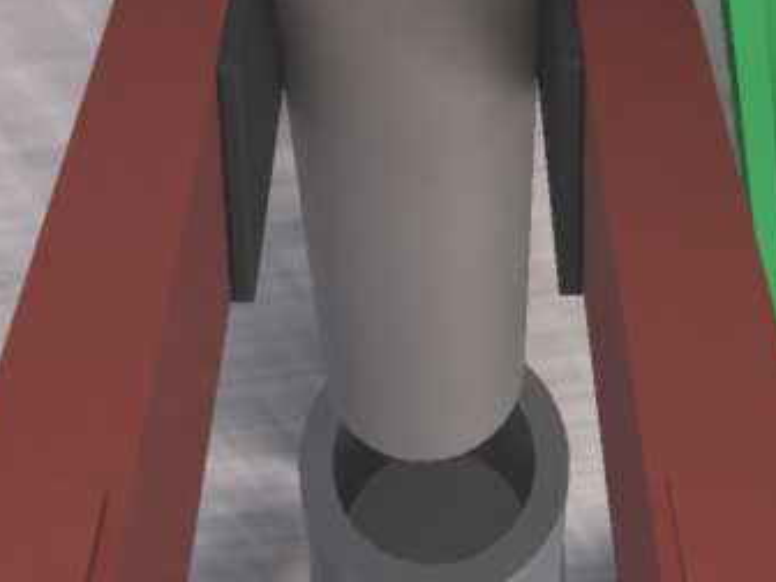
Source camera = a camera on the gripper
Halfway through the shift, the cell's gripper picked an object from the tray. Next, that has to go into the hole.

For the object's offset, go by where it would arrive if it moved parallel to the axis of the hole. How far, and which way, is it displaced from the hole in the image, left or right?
1 mm left
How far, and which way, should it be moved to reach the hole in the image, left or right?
1 mm right
